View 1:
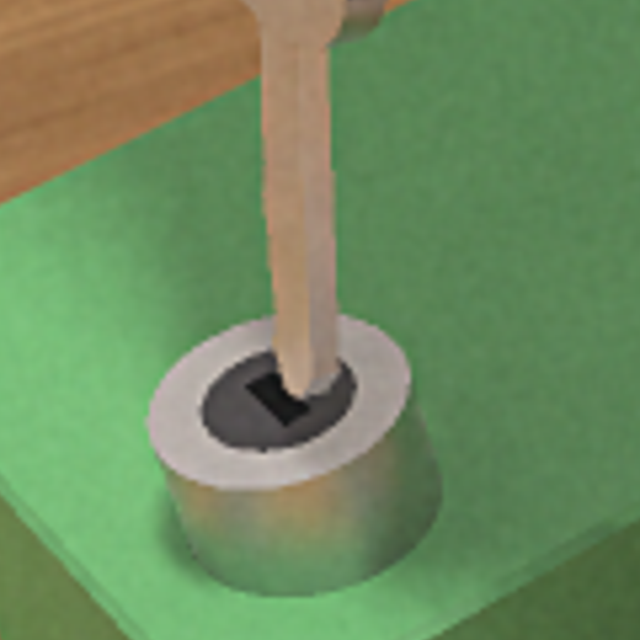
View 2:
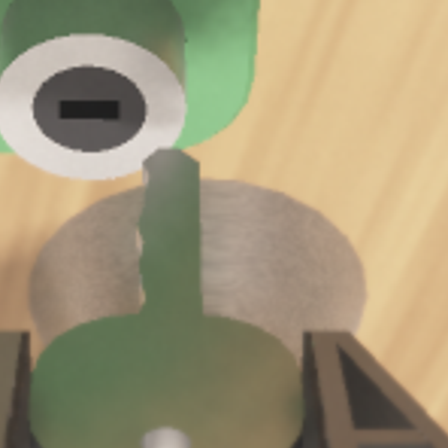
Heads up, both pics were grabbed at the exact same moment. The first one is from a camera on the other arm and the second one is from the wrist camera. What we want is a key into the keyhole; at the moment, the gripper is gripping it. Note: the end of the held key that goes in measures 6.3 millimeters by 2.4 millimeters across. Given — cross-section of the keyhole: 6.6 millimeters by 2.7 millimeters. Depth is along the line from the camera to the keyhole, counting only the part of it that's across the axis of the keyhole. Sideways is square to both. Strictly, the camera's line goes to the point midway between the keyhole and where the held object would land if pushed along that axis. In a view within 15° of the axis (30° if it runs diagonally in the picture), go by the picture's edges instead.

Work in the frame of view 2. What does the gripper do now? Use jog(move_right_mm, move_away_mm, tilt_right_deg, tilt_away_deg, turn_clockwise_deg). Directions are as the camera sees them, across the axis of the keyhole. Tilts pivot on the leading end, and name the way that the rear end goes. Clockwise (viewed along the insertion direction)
jog(-8.5, -0.3, 1, 14, 1)
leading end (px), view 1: (306, 389)
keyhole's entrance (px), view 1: (278, 398)
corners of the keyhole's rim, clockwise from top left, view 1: (243, 386), (272, 370), (314, 411), (284, 427)
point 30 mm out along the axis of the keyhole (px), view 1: (174, 88)
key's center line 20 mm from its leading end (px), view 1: (295, 156)
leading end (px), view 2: (168, 157)
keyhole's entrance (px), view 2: (89, 109)
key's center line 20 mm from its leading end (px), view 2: (167, 261)
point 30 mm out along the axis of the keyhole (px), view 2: (79, 321)
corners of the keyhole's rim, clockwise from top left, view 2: (58, 100), (120, 100), (120, 119), (59, 118)
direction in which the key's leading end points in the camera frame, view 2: [0.01, -0.57, 0.82]
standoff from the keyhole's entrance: 0.67 cm
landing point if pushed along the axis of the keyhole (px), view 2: (168, 114)
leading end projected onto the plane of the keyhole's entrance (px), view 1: (327, 455)

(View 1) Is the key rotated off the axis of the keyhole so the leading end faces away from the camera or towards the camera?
towards

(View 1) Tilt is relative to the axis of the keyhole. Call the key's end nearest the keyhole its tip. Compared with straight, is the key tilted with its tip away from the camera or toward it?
It's tilted with its tip toward the camera.
